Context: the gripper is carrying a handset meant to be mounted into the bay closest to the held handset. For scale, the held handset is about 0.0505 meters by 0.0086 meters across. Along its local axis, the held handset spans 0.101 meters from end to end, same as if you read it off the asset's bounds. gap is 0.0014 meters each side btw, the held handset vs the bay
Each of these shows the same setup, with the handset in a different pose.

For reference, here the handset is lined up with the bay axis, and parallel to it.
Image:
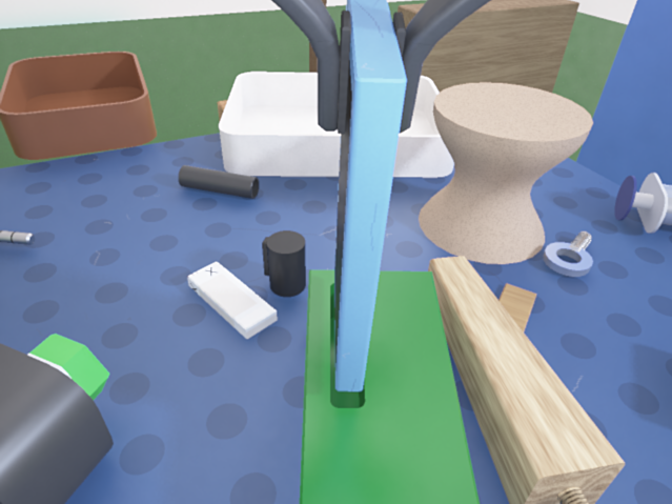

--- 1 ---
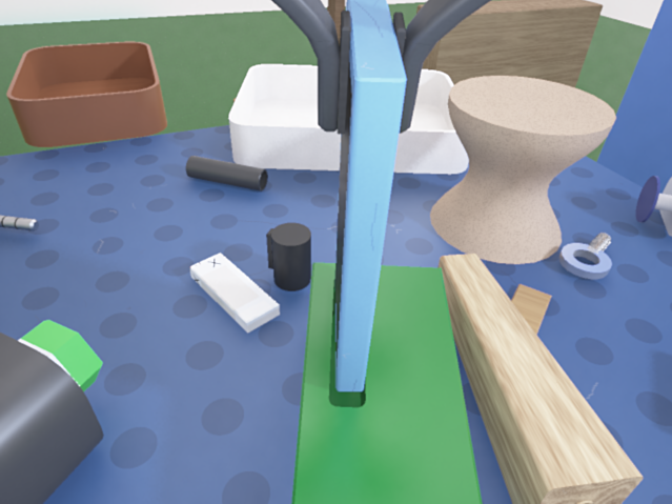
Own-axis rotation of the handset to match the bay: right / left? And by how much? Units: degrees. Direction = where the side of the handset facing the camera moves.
Left, 2 deg

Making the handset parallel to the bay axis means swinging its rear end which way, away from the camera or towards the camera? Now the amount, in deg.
0 deg

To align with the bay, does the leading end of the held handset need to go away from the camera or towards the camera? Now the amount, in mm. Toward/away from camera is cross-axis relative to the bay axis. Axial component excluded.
Towards, 3.4 mm
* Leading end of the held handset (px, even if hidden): (347, 325)
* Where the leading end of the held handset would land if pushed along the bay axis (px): (347, 326)
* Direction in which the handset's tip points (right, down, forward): [-0.03, 0.71, 0.71]
